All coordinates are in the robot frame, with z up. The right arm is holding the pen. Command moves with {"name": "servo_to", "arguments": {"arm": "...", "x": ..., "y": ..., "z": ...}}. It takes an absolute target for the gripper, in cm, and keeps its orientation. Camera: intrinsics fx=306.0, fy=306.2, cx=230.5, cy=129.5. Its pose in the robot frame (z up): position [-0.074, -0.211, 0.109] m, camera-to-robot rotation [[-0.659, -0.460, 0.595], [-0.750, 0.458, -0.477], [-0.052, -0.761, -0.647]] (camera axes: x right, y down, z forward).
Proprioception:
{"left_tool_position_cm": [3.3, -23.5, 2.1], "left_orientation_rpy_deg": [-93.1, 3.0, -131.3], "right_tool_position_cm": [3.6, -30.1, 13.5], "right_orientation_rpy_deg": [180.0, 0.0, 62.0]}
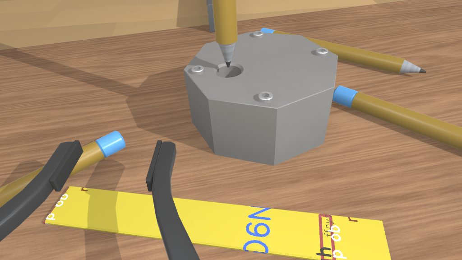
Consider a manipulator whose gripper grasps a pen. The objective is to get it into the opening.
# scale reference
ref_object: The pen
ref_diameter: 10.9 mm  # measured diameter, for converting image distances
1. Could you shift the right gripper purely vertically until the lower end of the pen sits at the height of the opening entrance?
{"name": "servo_to", "arguments": {"arm": "right", "x": 3.6, "y": -30.1, "z": 13.3}}

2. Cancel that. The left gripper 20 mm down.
{"name": "servo_to", "arguments": {"arm": "left", "x": 3.3, "y": -23.5, "z": 0.1}}
